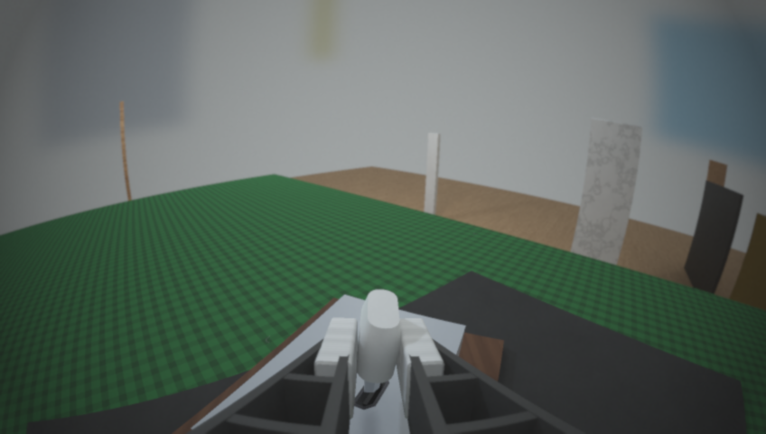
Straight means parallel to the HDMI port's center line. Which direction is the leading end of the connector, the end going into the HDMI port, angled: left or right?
left
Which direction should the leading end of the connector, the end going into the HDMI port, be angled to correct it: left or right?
right
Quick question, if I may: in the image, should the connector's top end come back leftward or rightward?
It should come back 6° leftward.
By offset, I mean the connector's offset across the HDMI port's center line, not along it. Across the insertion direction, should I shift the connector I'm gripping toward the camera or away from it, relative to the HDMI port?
I should shift it toward the camera.
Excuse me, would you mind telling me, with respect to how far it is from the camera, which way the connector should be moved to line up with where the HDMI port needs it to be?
Nearer the camera
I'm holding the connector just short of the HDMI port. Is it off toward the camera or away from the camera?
It's off away from the camera.
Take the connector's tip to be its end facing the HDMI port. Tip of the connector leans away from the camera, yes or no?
Yes
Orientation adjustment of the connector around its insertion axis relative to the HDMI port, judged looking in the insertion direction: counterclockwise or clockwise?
clockwise
